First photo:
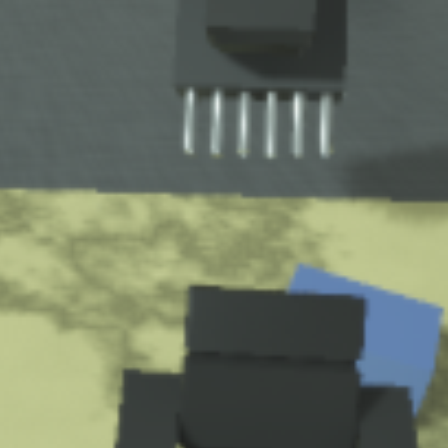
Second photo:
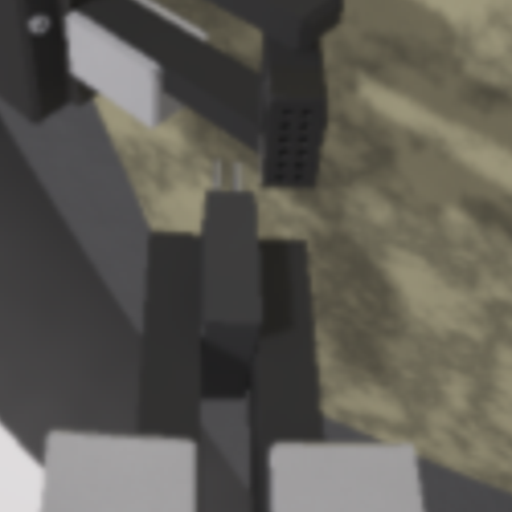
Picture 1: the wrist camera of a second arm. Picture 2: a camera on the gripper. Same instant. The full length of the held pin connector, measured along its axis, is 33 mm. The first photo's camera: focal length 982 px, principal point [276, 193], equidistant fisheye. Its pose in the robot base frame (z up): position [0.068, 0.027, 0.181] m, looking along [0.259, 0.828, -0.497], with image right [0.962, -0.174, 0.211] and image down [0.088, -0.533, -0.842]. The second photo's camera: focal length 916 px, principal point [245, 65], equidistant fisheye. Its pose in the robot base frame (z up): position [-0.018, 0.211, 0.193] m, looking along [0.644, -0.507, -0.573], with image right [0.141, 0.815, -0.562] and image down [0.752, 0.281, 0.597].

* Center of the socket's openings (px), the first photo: [275, 290]
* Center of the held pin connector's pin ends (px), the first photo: [257, 154]
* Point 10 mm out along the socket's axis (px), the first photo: [279, 221]
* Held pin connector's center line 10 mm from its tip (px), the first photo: [259, 79]
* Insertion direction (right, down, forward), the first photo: [-0.07, 0.99, -0.08]
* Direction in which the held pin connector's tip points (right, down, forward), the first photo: [-0.03, 1.00, -0.08]
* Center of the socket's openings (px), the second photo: [293, 146]
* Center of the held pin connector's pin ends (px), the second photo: [223, 200]
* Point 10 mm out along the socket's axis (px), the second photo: [296, 185]
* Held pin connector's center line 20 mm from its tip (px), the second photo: [224, 292]
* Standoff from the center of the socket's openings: 17.7 mm
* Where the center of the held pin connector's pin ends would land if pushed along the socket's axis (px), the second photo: [223, 128]
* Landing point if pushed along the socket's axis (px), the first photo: [247, 290]

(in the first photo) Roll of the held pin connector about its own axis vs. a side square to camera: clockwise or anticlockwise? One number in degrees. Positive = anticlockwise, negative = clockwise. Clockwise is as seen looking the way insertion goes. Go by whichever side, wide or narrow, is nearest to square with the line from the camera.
-1

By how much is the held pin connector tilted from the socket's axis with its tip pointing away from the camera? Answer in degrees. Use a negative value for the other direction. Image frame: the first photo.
0

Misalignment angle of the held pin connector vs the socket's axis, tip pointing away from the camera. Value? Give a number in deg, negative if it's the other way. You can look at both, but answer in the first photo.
0

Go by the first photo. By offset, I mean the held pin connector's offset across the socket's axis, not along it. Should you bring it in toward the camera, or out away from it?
Out away from it
